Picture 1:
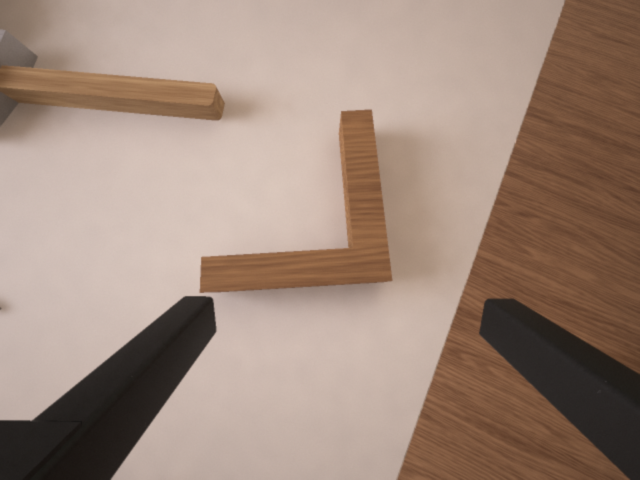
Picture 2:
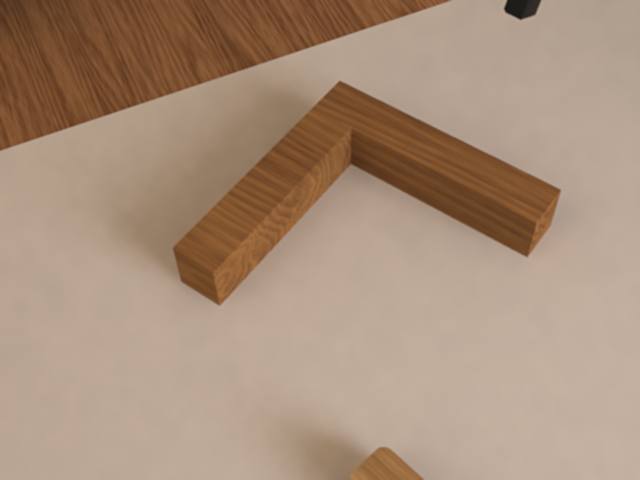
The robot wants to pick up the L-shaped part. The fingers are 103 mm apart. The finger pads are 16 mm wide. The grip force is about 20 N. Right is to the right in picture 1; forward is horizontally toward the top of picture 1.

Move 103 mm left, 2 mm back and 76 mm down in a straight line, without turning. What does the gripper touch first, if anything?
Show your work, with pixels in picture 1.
Path of the gripper's tip: (347, 314) to (189, 306)
Height above the table: 129 mm to 53 mm
Nothing is in the way.
Answer: Nothing
